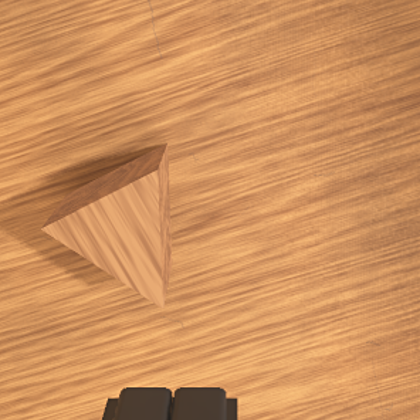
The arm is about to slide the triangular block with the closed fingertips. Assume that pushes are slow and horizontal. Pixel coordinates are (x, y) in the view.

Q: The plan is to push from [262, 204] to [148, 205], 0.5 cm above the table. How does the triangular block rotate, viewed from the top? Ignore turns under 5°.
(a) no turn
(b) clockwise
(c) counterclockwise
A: a
